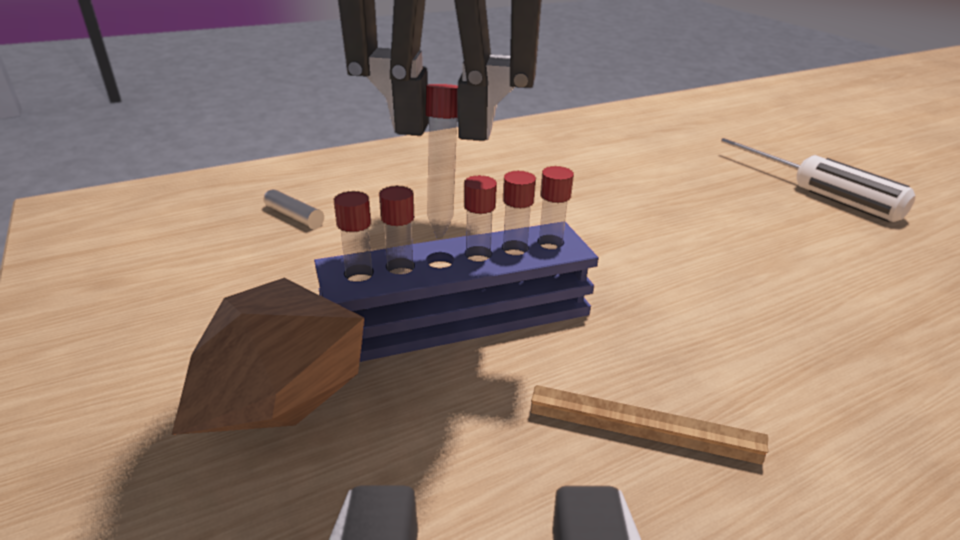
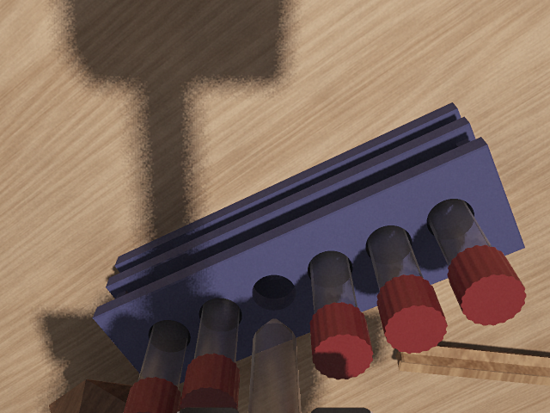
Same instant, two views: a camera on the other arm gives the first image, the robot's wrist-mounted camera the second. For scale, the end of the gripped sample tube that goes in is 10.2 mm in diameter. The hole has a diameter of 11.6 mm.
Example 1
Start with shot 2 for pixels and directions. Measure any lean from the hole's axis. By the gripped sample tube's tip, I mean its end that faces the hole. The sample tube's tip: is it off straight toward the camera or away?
Away, by 11°.
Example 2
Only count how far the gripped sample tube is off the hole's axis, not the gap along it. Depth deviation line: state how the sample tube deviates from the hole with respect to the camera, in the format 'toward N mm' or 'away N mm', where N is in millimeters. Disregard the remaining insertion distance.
away 1 mm
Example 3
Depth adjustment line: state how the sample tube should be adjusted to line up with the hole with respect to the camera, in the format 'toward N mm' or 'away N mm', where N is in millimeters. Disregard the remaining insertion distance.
toward 1 mm
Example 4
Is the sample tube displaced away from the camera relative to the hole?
Yes
